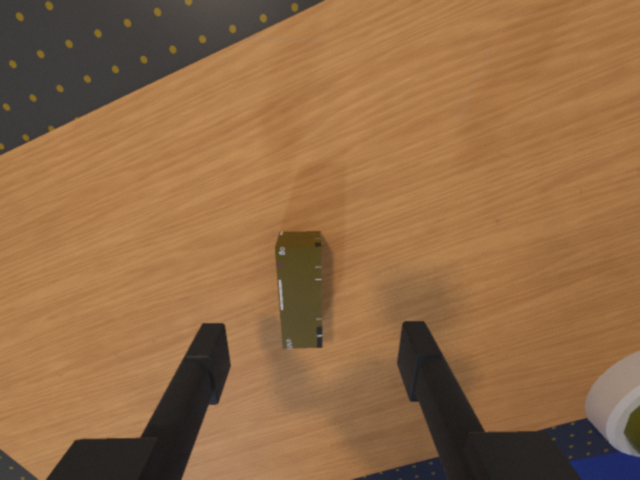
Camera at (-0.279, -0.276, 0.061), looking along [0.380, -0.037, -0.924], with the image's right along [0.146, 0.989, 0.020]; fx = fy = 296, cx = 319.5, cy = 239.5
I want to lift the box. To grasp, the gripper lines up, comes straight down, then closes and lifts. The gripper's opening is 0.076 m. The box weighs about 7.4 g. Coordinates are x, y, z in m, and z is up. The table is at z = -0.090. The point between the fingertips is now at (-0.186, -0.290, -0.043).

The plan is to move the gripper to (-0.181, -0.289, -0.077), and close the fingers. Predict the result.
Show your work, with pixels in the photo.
Open fingertips: (249, 309) and (385, 308)
Their height above the table: 0.013 m
Way in: clear.
The fingers overlap it by 0.008 m from their tips.
Width at the pads: 0.022 m
Once gripped, the pads press on it head-on.
Weight: about 7.4 g
Center of mass: (301, 290), 0.010 m horizontally from the middle of where it's gripped
The pads can hold that.
Answer: It's held firmly, and lifts cleanly.

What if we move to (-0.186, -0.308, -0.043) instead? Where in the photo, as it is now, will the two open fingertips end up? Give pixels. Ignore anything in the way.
(190, 350) and (360, 348)

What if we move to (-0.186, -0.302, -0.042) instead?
(203, 349) and (374, 347)

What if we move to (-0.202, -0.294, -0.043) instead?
(210, 318) and (388, 317)
